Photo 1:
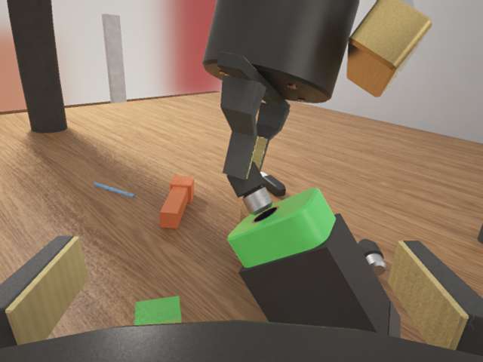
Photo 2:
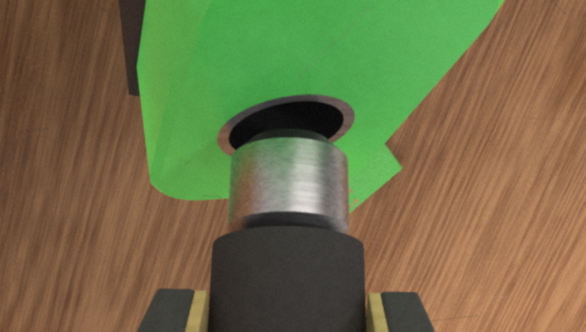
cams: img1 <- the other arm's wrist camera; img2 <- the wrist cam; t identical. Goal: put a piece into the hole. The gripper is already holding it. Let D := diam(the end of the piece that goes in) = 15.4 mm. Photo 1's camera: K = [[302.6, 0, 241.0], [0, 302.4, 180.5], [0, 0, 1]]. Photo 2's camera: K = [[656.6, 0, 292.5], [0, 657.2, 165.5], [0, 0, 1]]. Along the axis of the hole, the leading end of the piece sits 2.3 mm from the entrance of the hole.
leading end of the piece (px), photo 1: (263, 211)
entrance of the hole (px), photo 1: (265, 214)
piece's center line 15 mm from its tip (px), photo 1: (251, 188)
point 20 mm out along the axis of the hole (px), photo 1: (247, 185)
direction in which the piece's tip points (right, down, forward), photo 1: [0.47, 0.87, -0.11]
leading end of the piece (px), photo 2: (289, 146)
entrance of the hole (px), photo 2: (286, 130)
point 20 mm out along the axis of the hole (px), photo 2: (317, 274)
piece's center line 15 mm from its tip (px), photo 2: (288, 256)
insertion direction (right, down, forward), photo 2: [-0.19, -0.90, 0.39]
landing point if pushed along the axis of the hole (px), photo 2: (286, 130)
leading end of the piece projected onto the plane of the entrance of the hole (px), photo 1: (265, 214)
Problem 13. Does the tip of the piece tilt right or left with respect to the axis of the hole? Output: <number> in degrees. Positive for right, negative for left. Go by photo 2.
12
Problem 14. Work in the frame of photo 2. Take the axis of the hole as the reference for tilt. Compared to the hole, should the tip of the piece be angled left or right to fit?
Left.
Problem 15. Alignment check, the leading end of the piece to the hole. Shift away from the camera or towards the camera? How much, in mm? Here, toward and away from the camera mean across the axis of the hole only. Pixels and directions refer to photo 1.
0.0 mm
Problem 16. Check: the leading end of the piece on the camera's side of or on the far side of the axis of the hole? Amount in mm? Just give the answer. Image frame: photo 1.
0.0 mm
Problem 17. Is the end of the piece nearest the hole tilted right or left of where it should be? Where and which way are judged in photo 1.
left
